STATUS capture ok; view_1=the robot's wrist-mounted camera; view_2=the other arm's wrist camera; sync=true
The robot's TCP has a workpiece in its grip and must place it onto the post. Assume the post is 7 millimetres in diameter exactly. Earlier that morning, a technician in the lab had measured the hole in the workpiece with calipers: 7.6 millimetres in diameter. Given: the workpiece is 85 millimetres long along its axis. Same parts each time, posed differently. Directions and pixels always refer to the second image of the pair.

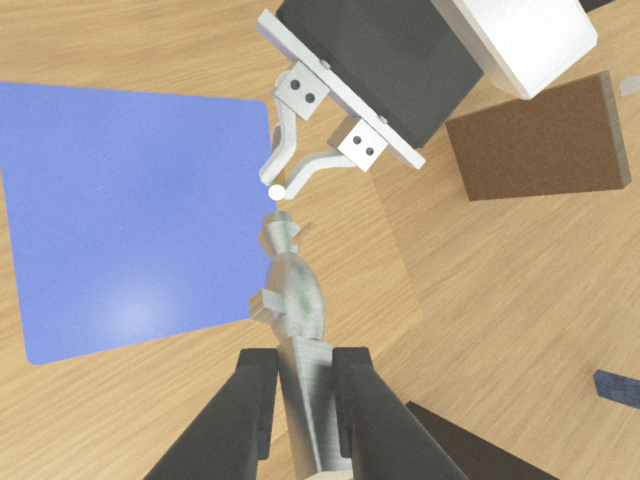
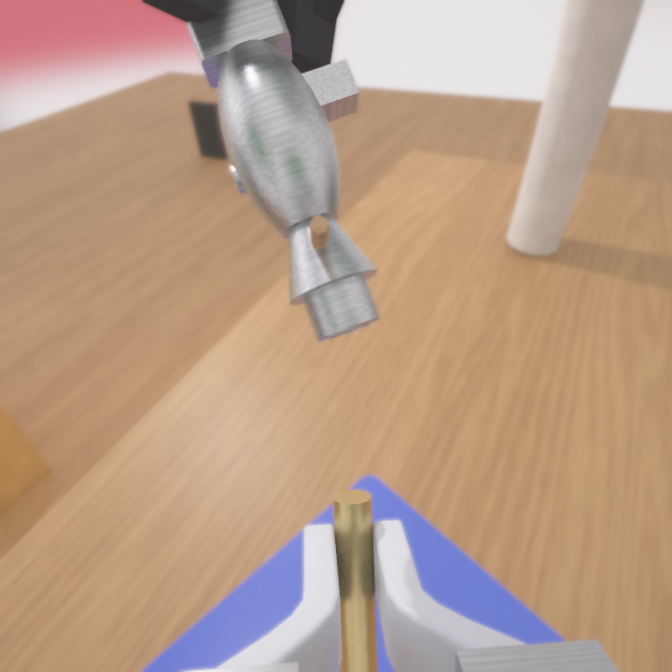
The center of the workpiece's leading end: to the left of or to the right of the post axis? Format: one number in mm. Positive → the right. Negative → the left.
0.7

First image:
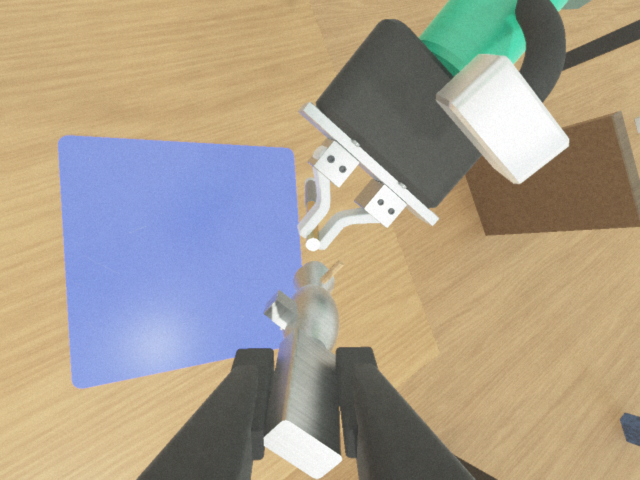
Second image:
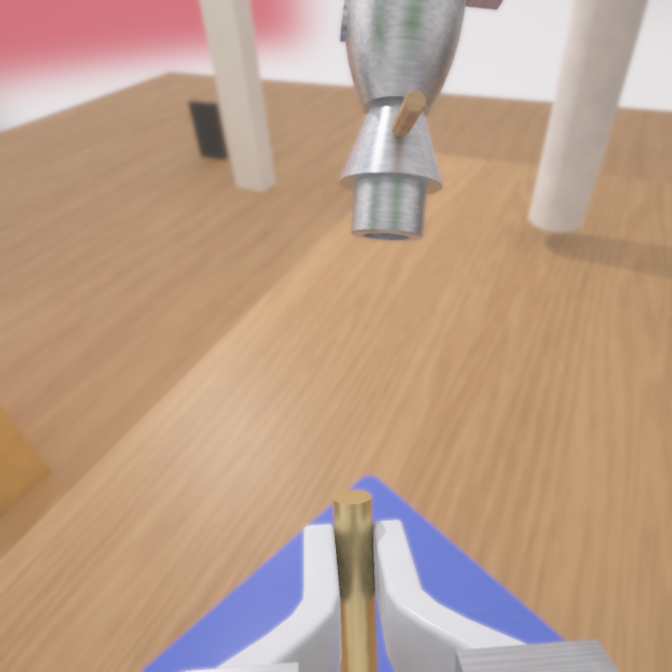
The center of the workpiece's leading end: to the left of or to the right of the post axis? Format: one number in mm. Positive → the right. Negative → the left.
7.5

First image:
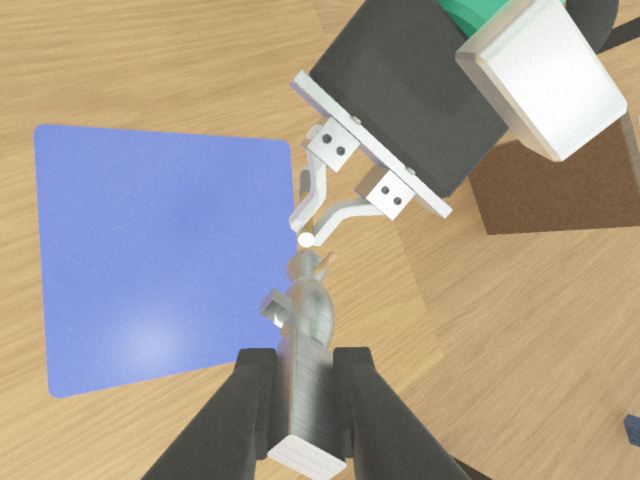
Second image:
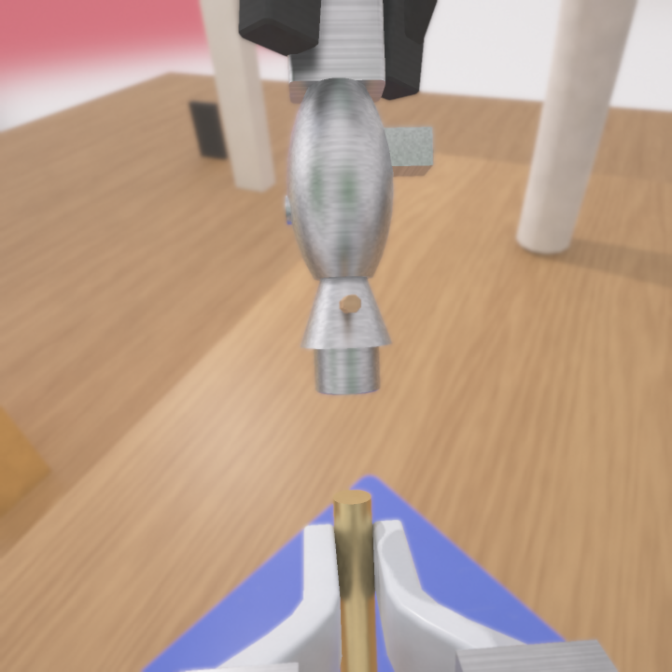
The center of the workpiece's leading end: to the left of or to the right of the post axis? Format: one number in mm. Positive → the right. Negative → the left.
0.0

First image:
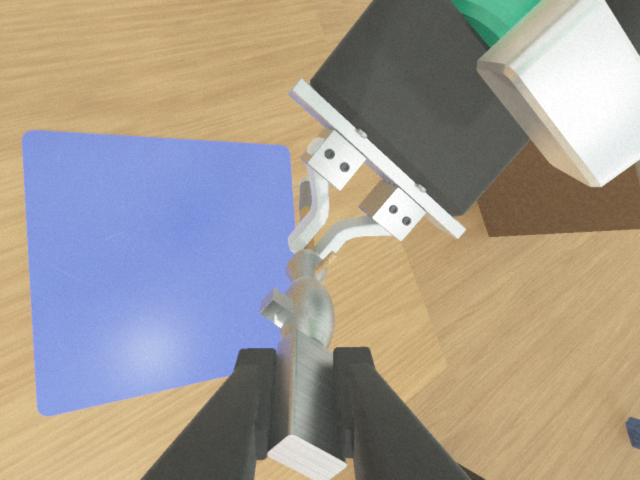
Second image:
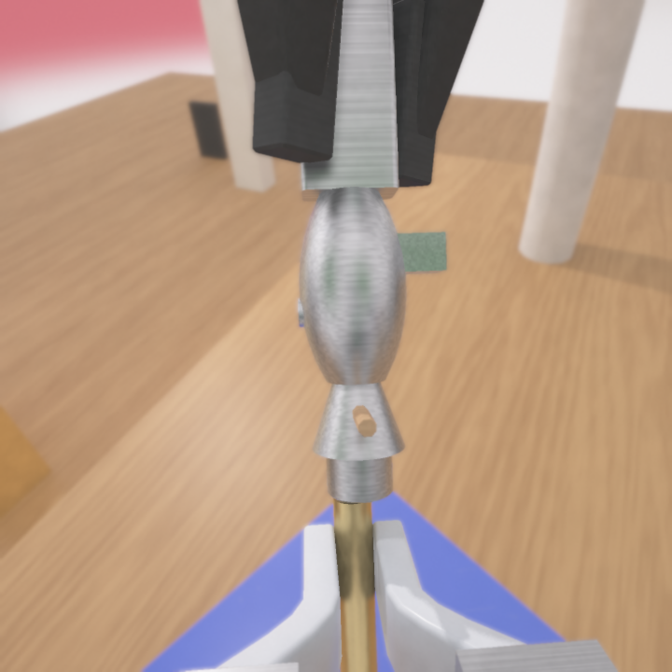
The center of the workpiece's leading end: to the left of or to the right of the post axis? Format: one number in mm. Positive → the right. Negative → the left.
1.5

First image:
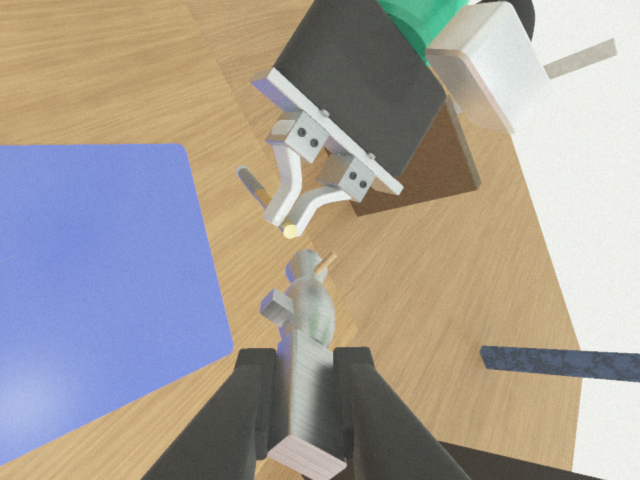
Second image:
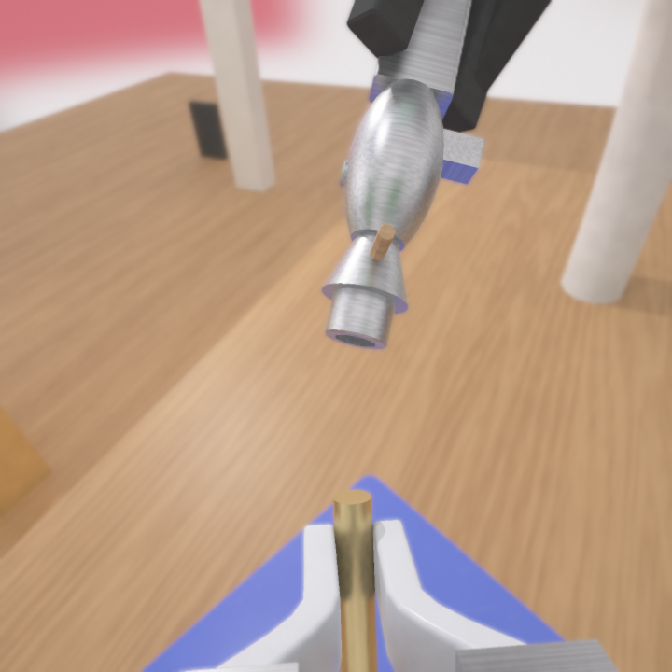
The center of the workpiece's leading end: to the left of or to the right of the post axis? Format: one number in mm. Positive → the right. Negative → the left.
1.7

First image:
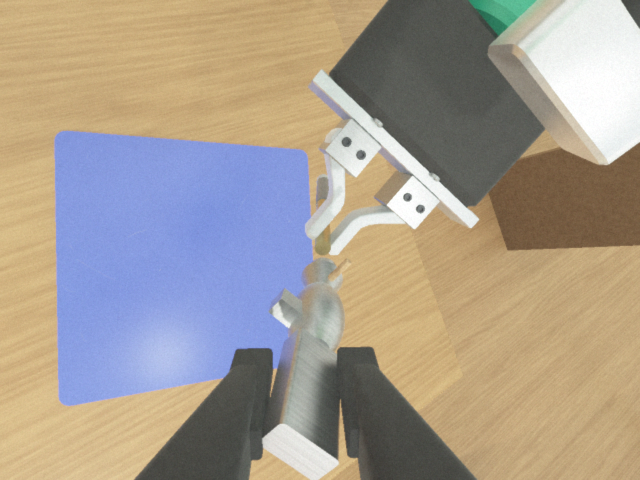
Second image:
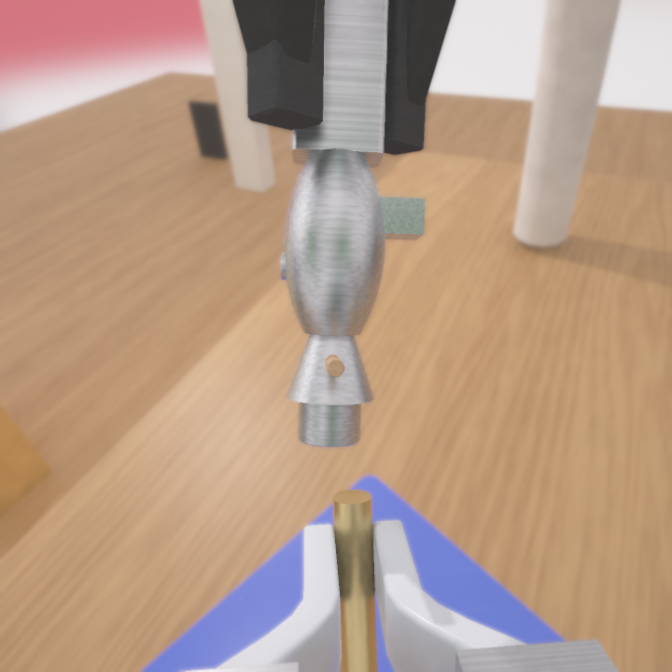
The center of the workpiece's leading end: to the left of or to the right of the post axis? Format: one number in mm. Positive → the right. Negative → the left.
-3.8
